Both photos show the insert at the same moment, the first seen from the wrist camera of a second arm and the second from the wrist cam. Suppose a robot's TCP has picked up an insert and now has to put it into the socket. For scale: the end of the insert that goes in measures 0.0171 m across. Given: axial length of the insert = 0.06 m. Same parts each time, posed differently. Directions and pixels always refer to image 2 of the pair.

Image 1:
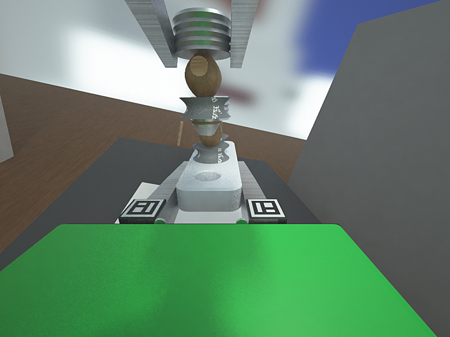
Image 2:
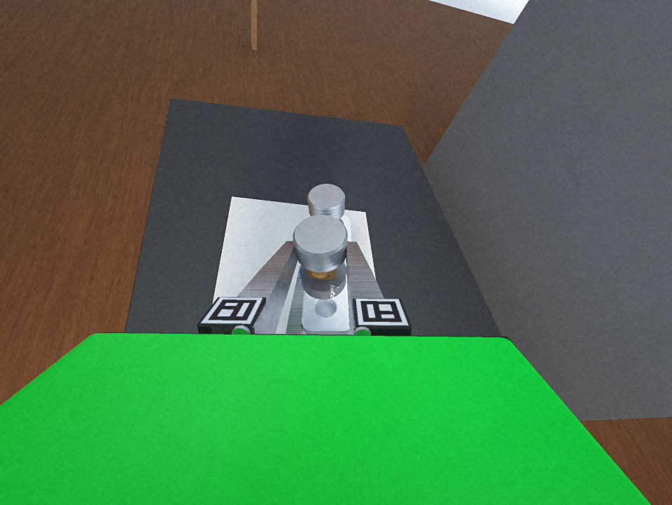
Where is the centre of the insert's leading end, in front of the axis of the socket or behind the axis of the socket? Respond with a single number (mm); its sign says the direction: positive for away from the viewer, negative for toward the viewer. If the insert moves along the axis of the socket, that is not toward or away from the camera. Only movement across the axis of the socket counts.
+2.5
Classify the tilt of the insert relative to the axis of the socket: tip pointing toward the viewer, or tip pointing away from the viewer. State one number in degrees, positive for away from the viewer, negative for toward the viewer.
-1
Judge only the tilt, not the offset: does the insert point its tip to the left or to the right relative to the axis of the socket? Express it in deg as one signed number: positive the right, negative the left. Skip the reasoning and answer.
0
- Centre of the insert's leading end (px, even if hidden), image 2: [324, 287]
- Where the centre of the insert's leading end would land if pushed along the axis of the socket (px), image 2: [325, 303]
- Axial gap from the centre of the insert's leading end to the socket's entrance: 27.7 mm

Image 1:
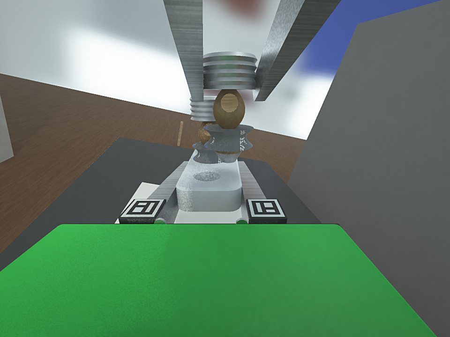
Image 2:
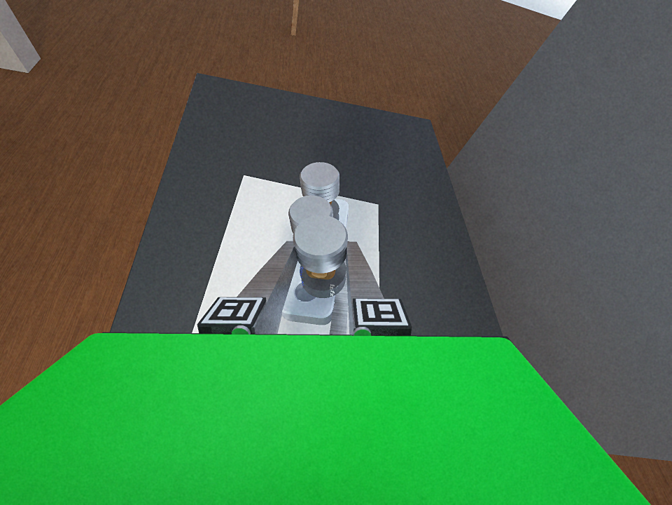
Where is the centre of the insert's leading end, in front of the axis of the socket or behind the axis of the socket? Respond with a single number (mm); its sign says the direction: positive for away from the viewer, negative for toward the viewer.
-2.8
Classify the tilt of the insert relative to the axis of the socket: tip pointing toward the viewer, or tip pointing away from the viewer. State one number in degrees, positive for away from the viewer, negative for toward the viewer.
0
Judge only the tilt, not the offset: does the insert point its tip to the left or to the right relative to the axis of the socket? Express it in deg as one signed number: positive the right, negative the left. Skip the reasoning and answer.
0
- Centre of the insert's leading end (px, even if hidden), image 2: [324, 285]
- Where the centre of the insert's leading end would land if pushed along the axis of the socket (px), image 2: [324, 291]
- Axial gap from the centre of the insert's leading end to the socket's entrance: 10.1 mm

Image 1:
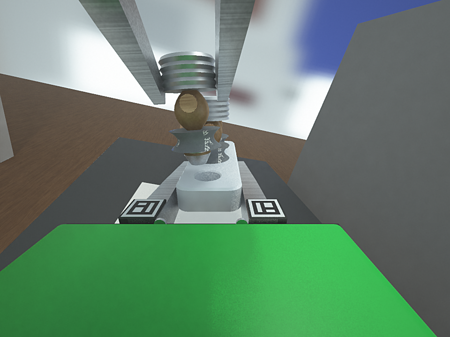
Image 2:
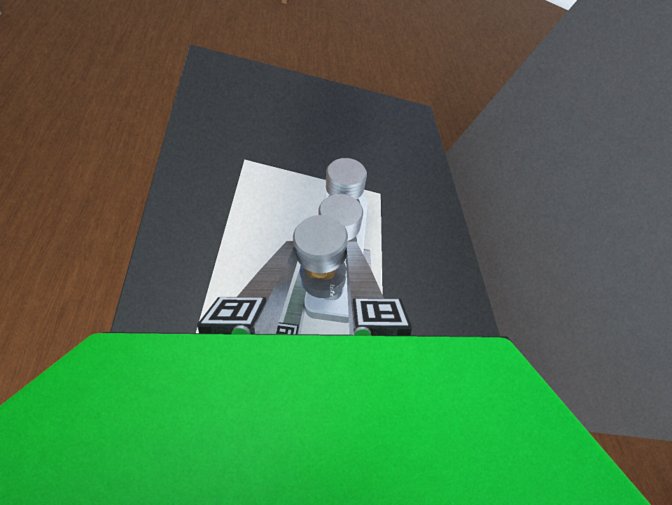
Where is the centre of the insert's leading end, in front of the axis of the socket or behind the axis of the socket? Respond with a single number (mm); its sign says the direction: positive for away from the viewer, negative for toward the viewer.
-1.4
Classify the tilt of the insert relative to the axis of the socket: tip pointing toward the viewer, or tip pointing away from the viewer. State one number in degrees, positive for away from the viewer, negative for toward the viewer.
-3
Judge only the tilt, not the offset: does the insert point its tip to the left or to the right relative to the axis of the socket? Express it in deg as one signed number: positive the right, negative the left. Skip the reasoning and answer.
+3
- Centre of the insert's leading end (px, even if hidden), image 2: [324, 285]
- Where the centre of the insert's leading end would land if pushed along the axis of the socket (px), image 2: [323, 290]
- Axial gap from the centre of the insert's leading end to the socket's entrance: 9.5 mm

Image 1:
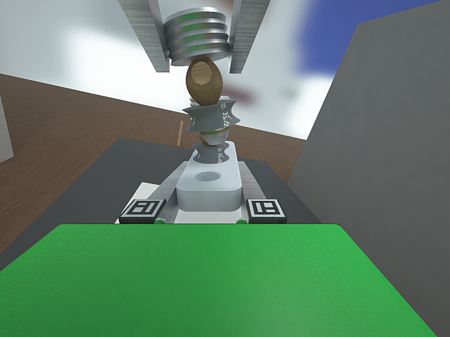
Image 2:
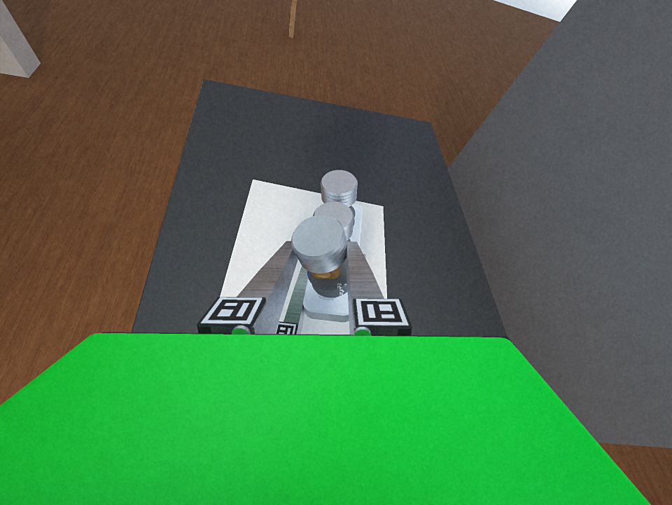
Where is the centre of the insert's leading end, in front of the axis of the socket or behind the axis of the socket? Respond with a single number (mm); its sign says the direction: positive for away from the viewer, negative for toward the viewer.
-7.8
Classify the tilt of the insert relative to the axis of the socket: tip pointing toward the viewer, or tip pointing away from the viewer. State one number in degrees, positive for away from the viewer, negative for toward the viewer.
0
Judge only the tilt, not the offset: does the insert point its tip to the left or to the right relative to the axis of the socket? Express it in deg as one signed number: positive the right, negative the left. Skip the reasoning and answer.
+10
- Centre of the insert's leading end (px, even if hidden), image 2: [335, 284]
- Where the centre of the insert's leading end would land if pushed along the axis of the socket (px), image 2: [335, 298]
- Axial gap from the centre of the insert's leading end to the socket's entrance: 24.5 mm

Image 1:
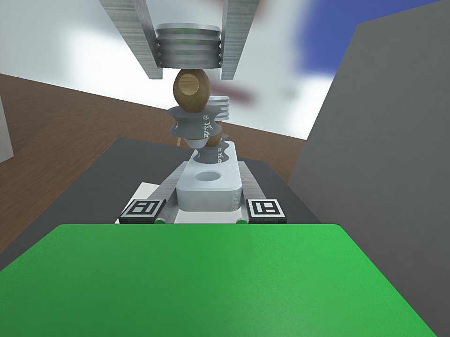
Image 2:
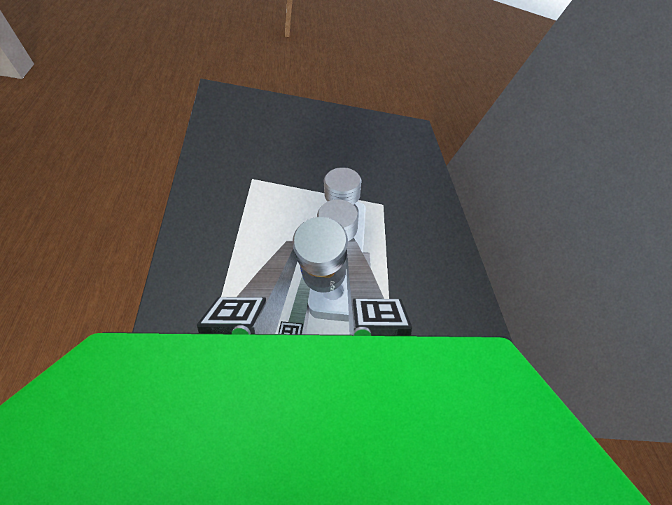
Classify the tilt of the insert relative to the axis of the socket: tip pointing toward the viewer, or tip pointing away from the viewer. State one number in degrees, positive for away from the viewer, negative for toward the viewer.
+10
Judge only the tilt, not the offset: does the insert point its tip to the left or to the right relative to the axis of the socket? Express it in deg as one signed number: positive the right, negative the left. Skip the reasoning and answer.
+1
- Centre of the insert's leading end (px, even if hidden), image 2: [324, 276]
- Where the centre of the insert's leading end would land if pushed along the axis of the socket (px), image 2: [325, 289]
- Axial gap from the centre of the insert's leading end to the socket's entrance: 21.3 mm

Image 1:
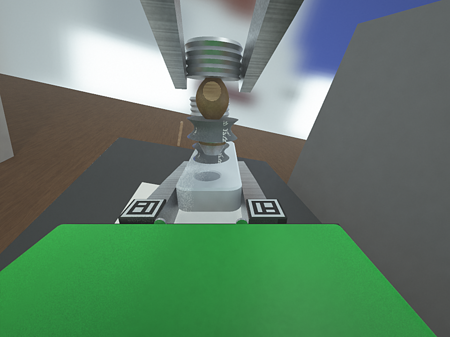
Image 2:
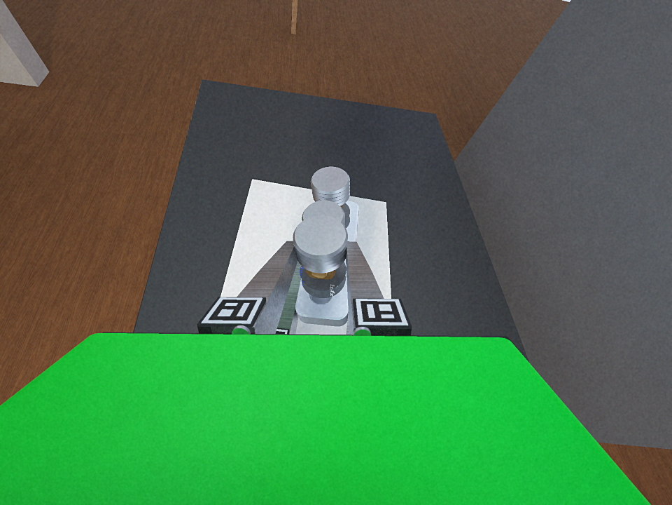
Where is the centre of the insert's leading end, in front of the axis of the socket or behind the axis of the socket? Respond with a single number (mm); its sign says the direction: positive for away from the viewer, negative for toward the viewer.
-1.5
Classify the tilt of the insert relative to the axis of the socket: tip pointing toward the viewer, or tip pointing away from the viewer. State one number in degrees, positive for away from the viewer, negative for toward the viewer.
0
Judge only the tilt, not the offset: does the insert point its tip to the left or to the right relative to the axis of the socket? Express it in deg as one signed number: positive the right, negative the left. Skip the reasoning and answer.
-3
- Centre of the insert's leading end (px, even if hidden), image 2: [324, 285]
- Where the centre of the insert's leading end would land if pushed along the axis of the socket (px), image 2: [325, 294]
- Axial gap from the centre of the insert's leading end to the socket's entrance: 15.8 mm
